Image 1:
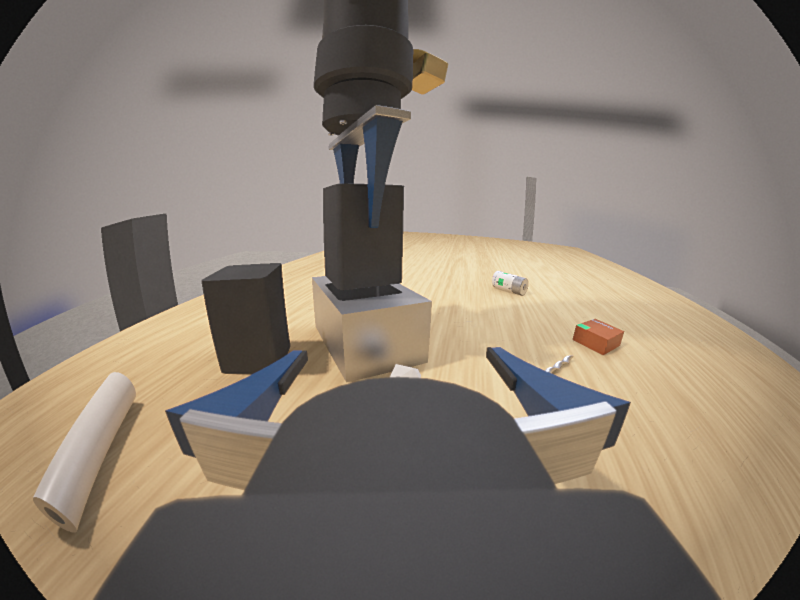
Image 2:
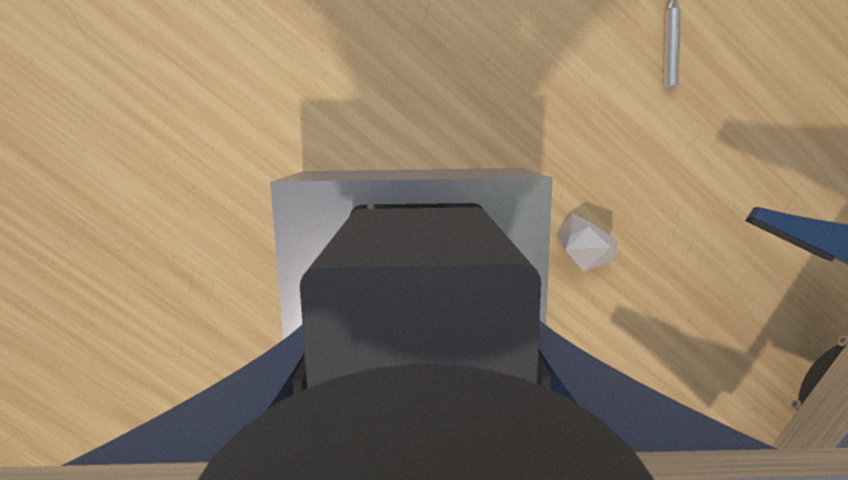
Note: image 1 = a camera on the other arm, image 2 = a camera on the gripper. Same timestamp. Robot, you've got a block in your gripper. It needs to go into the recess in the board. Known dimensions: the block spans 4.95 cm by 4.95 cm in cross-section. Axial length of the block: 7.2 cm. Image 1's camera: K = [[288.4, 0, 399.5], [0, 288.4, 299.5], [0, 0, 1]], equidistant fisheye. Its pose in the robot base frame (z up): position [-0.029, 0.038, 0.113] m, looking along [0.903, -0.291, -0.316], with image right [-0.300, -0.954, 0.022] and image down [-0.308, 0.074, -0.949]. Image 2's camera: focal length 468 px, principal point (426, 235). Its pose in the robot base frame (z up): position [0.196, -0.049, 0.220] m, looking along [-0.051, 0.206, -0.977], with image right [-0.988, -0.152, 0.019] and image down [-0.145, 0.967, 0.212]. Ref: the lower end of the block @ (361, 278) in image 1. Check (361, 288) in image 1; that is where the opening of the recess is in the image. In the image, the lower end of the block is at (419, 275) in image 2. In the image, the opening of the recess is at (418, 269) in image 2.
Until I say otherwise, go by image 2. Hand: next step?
It's lined up and straight, so guide it straight in.

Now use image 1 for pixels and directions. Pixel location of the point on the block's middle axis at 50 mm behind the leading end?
(361, 214)

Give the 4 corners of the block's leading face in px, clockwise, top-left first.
(324, 275), (378, 269), (404, 283), (339, 290)

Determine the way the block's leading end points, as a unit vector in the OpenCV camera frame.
[-0.02, 0.95, 0.32]

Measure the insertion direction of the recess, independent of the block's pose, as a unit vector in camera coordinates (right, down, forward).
[-0.02, 0.95, 0.32]

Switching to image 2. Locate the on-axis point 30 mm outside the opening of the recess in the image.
(418, 296)

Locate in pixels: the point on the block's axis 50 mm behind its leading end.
(421, 333)

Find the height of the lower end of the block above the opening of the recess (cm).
0.8 cm

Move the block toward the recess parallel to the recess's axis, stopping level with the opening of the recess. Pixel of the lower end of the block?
(419, 269)

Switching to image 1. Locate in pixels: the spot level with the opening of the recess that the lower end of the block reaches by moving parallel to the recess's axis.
(361, 288)
